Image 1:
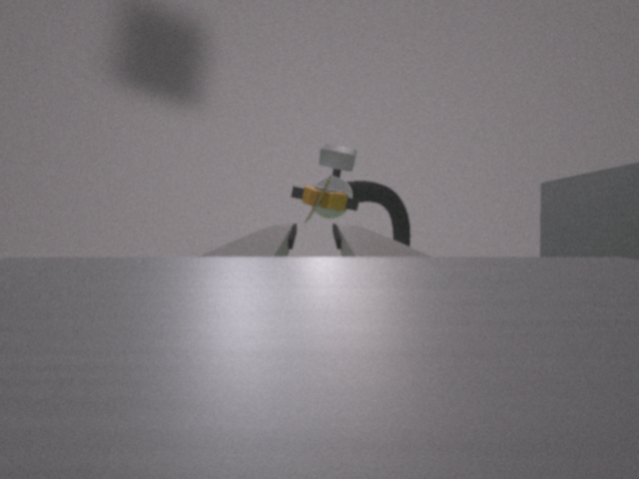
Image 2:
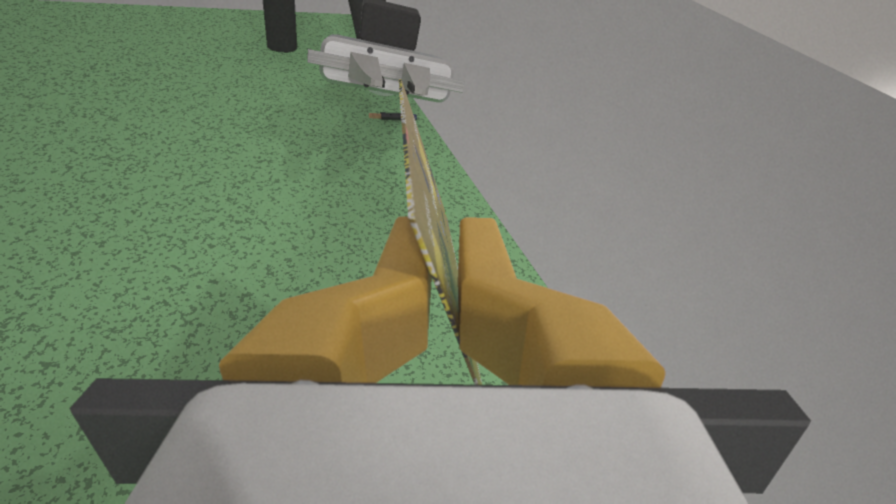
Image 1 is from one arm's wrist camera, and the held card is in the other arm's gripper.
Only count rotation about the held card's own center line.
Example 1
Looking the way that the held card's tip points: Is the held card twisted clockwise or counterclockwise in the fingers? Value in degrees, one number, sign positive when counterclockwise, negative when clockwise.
17

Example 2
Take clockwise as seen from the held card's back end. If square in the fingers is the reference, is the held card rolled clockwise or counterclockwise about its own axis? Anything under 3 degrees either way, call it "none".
counterclockwise

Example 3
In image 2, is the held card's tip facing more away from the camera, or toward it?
away

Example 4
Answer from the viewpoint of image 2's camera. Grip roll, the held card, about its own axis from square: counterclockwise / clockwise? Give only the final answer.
counterclockwise

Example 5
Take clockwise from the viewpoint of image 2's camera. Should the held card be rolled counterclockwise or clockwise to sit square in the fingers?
clockwise
